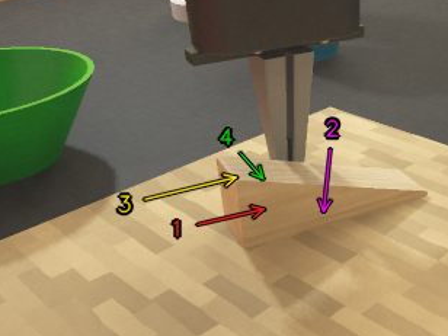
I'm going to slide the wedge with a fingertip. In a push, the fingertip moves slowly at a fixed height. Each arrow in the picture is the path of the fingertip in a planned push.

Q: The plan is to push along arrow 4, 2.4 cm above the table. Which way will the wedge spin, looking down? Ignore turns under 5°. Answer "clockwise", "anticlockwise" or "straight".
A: anticlockwise
